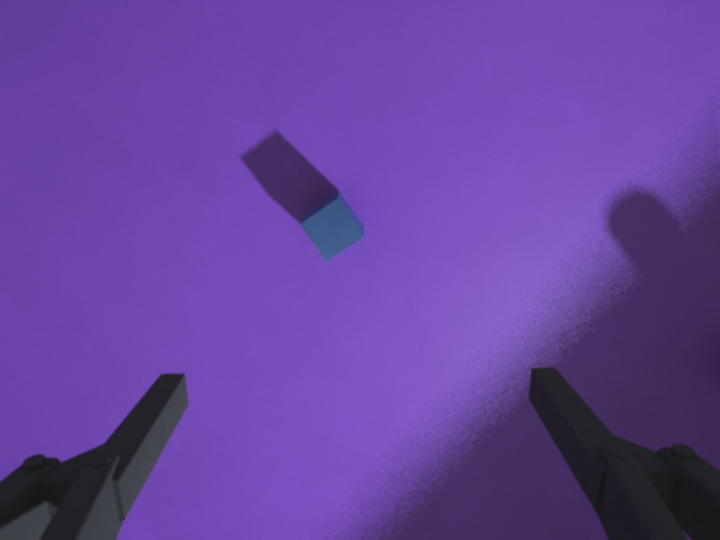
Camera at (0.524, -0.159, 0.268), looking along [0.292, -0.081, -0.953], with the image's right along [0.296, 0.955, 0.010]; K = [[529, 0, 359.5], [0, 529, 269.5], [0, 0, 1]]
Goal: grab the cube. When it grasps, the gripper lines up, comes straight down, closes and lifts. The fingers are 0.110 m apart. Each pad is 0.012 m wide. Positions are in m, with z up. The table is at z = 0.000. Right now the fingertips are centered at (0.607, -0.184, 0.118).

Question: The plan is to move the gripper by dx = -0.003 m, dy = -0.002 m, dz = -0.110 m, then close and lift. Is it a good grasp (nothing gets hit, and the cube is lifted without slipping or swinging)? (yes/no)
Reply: no
